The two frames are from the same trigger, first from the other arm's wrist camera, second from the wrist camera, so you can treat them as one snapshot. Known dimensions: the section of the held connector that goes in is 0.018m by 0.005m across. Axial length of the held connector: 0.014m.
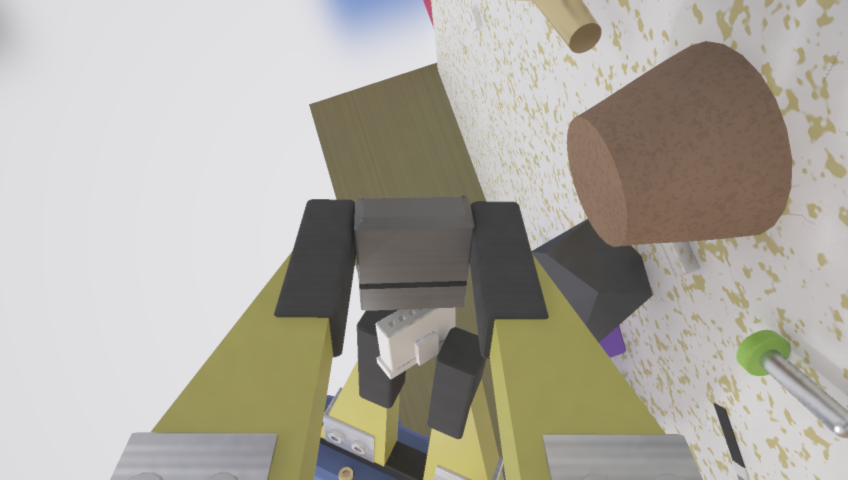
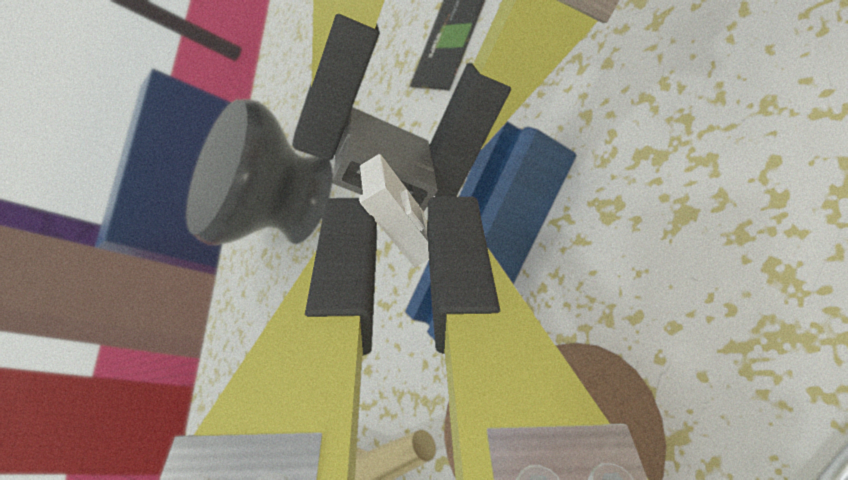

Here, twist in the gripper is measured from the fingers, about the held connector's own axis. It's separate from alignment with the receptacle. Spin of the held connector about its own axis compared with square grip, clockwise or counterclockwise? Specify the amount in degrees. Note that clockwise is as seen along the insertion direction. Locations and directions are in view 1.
Counterclockwise, 31°

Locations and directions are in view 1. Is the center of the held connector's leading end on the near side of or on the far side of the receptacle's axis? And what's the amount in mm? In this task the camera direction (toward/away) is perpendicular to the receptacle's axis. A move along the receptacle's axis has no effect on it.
Near side, 1.7 mm

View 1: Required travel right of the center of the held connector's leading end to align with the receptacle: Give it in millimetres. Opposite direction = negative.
-1.0

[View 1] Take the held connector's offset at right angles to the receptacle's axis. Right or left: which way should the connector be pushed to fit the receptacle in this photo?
It should be pushed to the left.

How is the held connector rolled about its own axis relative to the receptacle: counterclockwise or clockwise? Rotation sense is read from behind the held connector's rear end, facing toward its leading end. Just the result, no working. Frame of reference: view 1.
Clockwise

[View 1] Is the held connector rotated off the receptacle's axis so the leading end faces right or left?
Left
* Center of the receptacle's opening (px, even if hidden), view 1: [412, 293]
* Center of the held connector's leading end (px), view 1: [416, 309]
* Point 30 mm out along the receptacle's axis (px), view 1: [410, 371]
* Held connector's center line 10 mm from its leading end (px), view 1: [418, 338]
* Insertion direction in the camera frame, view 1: [0.03, -0.72, -0.69]
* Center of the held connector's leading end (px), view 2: [393, 190]
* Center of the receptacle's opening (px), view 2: [385, 186]
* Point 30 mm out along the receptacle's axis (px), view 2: [389, 279]
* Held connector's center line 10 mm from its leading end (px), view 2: [398, 217]
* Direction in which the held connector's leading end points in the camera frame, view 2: [-0.15, -0.61, 0.78]
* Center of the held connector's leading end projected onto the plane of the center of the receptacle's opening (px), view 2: [392, 181]
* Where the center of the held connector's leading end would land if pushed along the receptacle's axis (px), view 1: [416, 299]
